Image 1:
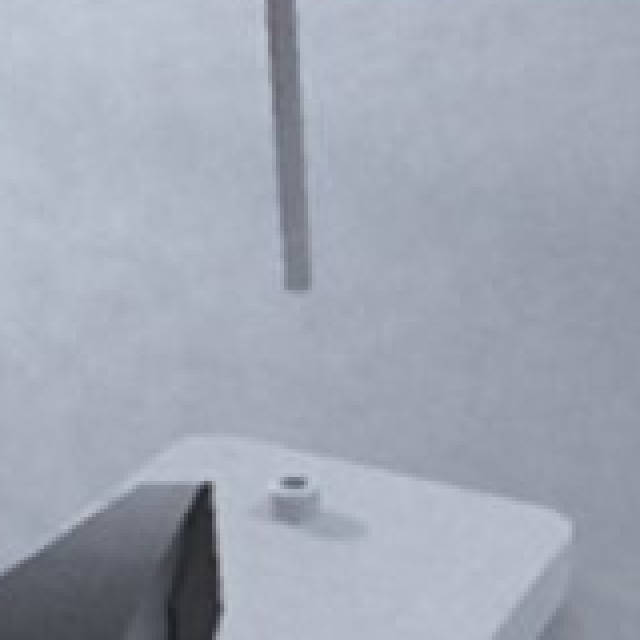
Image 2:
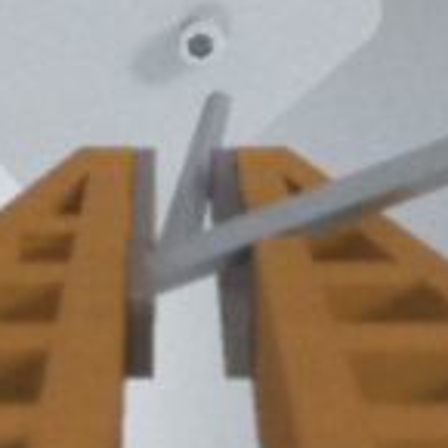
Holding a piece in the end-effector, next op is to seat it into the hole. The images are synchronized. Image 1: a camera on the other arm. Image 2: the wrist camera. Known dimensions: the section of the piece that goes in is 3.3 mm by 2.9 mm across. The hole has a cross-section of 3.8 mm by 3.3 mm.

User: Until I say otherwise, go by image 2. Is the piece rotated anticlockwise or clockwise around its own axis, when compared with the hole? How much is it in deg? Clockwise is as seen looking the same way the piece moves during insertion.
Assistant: Hard to tell from this view: somewhere between 41.0 deg clockwise and 11.0 deg clockwise. I'd look again from closer, or from another side.
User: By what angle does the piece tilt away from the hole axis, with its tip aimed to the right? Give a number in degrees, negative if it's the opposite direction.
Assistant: 4.9
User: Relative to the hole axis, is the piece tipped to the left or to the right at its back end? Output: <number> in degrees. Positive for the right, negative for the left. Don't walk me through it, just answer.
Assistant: -4.9
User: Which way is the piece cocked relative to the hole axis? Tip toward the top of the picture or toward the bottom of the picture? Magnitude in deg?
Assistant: 5.6 deg down
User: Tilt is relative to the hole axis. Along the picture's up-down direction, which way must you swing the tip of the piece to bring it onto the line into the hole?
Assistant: Upward
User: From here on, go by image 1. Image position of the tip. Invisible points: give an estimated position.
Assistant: (298, 287)
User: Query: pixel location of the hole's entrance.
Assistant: (294, 483)
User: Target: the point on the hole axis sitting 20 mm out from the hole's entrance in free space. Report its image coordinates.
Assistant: (294, 330)
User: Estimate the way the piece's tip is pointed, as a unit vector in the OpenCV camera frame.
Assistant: [0.00, 0.80, 0.60]
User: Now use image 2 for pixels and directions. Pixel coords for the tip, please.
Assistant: (218, 103)
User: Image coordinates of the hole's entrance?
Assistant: (200, 45)
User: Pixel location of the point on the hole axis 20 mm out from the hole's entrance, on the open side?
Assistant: (204, 84)
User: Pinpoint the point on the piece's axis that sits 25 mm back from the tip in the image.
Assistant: (206, 146)
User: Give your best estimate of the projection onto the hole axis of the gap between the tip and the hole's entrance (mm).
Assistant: 25
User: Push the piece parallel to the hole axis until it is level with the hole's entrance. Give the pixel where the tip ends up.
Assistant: (211, 53)
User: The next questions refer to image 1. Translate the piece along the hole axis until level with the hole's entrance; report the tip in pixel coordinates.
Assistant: (297, 476)
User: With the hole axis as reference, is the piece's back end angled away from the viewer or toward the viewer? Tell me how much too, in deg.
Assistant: 6.7 deg toward
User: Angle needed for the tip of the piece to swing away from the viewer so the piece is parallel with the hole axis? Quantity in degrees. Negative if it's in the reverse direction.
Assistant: -6.7
